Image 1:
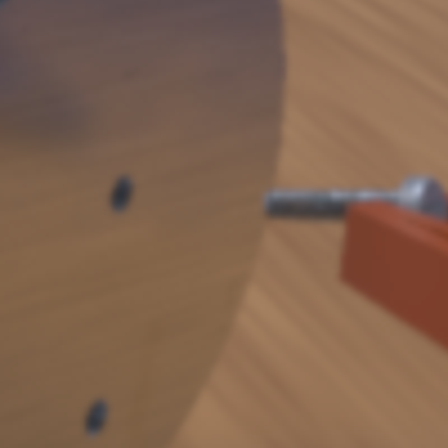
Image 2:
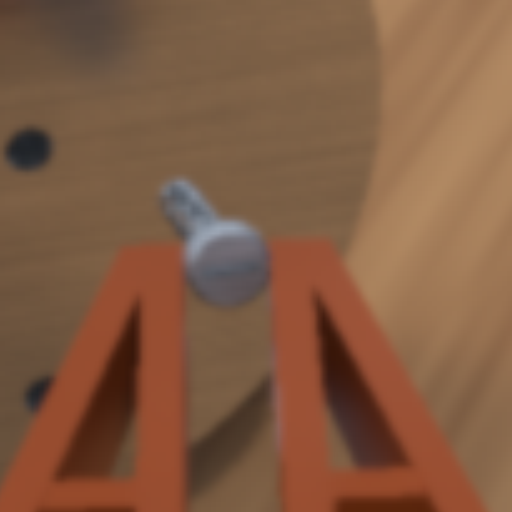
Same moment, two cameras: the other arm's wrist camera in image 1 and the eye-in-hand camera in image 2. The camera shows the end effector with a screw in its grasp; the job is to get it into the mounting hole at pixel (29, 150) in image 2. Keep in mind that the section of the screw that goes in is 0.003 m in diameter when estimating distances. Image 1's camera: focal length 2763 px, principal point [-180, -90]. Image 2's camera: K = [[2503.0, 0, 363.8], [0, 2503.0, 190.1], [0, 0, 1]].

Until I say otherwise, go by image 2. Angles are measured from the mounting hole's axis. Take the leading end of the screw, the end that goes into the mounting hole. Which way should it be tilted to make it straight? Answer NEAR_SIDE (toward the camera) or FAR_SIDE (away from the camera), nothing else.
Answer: NEAR_SIDE

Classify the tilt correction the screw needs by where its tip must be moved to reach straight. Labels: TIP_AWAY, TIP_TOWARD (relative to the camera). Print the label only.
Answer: TIP_TOWARD

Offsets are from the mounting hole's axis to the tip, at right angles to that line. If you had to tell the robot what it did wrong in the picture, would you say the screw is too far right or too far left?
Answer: I'd say it's too far right.

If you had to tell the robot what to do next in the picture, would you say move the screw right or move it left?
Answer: I'd say move it left.
